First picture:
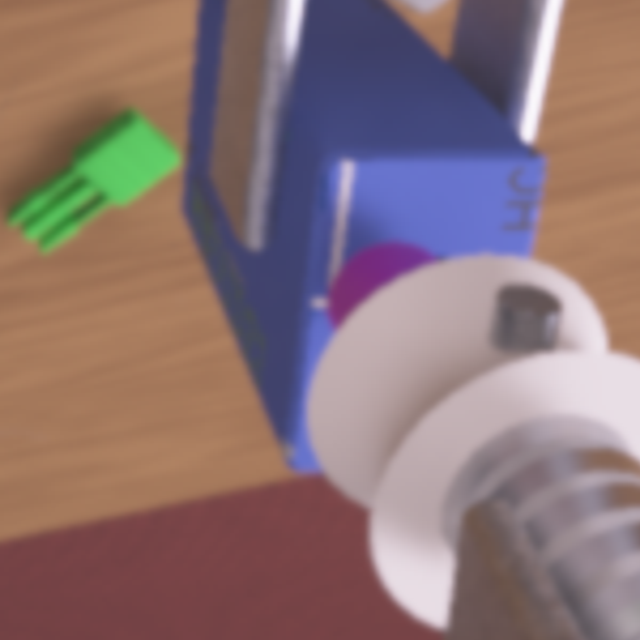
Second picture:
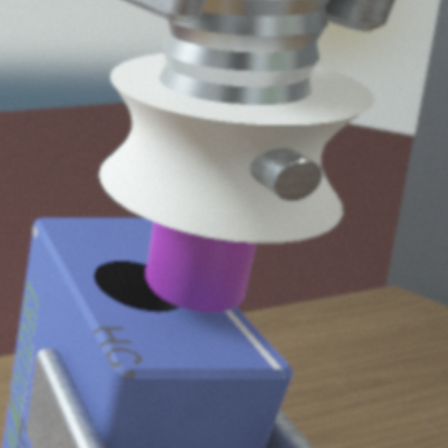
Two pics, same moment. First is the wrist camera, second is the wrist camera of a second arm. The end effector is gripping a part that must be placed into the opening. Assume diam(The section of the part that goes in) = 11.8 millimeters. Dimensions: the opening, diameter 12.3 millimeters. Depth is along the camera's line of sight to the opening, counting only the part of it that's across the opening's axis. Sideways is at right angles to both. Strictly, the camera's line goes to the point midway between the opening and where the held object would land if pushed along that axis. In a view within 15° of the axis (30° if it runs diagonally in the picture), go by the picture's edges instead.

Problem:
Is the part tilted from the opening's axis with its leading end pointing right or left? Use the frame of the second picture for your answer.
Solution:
right

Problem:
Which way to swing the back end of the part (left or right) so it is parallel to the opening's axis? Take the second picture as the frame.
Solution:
right

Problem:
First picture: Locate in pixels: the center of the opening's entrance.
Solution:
[425, 311]

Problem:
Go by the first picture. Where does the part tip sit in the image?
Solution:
[384, 293]

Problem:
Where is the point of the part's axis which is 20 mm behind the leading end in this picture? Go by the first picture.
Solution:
[481, 423]

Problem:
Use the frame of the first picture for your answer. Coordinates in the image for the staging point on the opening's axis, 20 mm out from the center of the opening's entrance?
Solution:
[510, 439]

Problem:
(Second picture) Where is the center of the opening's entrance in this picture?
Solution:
[138, 284]

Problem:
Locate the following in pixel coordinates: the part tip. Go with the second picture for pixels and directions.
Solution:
[193, 286]

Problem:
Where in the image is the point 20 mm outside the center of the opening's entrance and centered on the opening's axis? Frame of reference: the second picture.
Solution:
[167, 159]

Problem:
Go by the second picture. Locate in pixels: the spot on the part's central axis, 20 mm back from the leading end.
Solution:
[217, 154]

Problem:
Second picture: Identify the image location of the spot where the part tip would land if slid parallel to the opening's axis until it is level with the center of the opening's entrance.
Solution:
[189, 300]

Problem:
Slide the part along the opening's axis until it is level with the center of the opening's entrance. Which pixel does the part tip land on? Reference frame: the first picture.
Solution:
[375, 280]
